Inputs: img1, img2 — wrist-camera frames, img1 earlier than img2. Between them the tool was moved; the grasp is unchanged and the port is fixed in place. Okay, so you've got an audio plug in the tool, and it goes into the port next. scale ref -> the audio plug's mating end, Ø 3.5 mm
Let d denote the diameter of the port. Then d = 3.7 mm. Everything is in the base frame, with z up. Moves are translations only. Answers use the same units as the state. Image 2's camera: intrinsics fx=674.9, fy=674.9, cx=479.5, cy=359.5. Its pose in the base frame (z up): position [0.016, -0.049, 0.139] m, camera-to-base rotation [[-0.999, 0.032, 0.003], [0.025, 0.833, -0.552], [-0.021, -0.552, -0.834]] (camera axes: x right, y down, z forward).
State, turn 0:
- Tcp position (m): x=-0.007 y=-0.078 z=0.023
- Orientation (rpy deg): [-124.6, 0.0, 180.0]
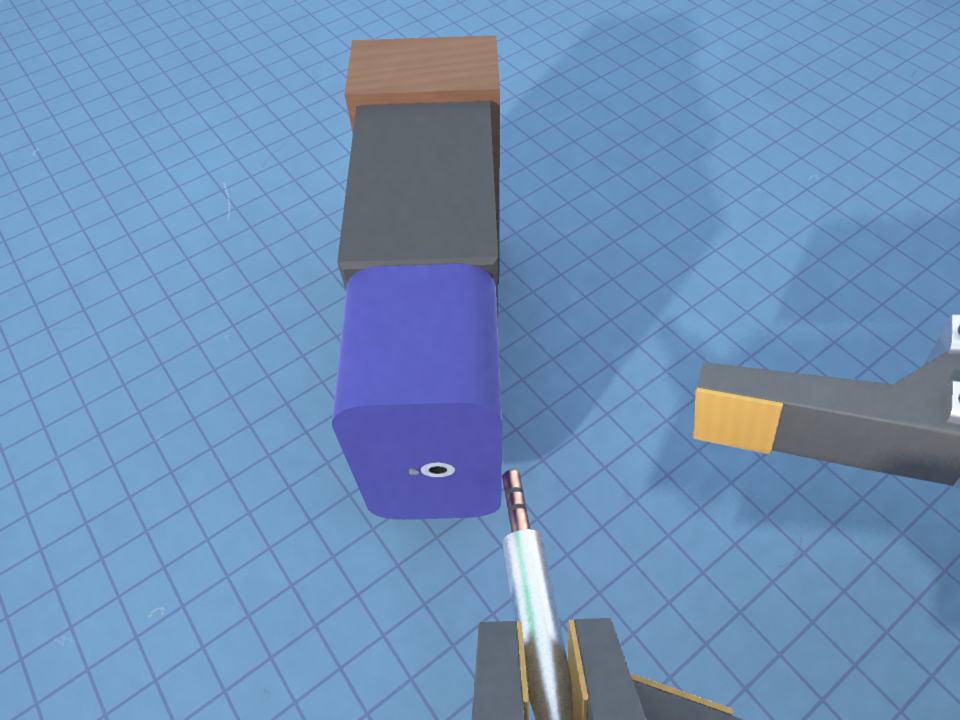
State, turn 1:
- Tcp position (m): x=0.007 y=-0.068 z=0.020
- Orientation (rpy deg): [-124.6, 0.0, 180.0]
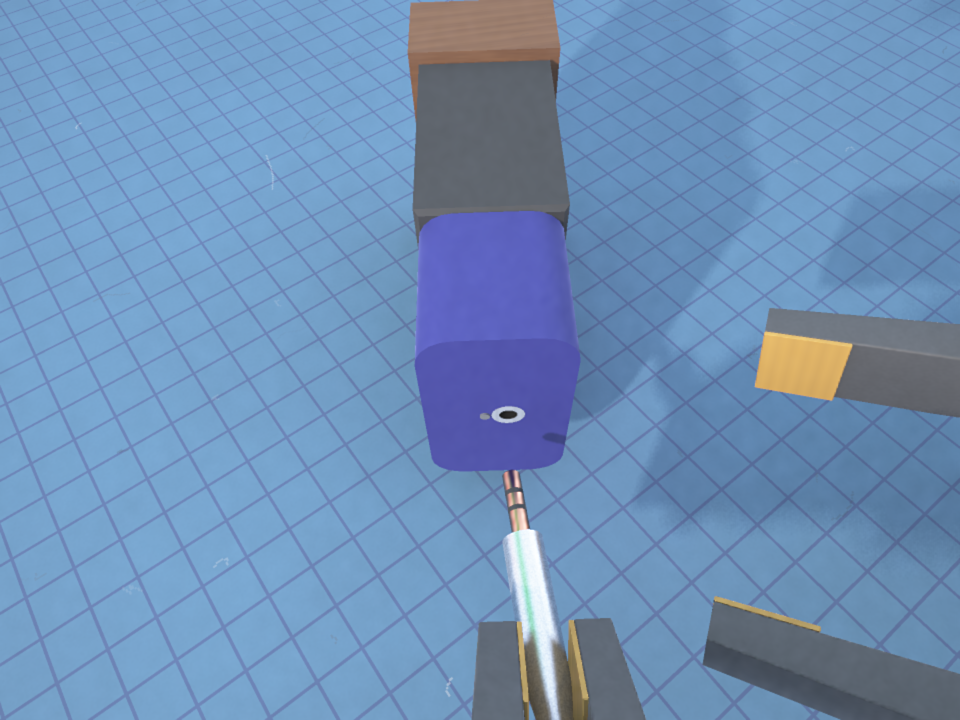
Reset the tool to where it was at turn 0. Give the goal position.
x=-0.007 y=-0.078 z=0.023
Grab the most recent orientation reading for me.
[-124.6, 0.0, 180.0]
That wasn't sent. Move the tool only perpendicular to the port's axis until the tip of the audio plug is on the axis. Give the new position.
x=0.007 y=-0.068 z=0.023
